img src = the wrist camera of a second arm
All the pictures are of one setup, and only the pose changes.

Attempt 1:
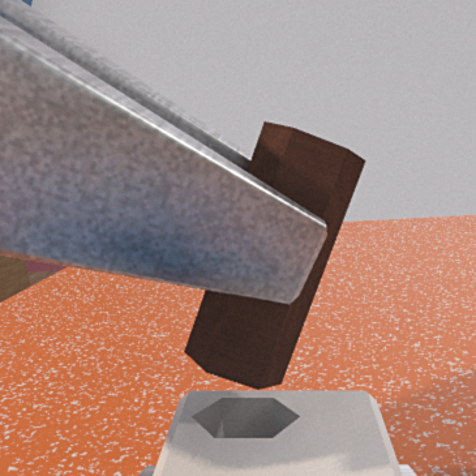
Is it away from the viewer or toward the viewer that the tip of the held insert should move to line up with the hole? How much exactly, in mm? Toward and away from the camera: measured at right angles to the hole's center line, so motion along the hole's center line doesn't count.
4.6 mm toward

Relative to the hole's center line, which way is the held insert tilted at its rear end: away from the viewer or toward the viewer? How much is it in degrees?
5 deg away
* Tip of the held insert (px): (233, 368)
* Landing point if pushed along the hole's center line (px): (233, 407)

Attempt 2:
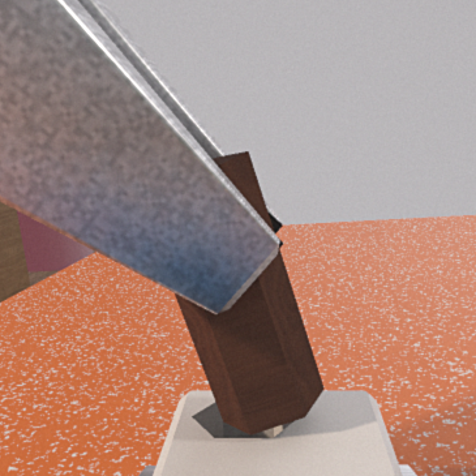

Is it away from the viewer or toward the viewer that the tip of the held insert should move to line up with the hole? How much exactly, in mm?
2.2 mm away

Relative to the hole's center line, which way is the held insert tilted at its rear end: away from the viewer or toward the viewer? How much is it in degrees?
2 deg toward
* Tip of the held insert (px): (273, 405)
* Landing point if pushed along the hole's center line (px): (273, 420)

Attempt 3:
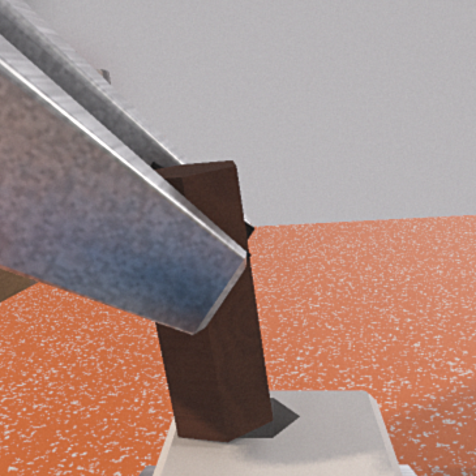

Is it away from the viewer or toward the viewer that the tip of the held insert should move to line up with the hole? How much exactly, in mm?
3.0 mm away

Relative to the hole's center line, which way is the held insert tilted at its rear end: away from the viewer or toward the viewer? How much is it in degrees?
2 deg toward
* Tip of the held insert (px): (224, 416)
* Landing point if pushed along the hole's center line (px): (224, 423)
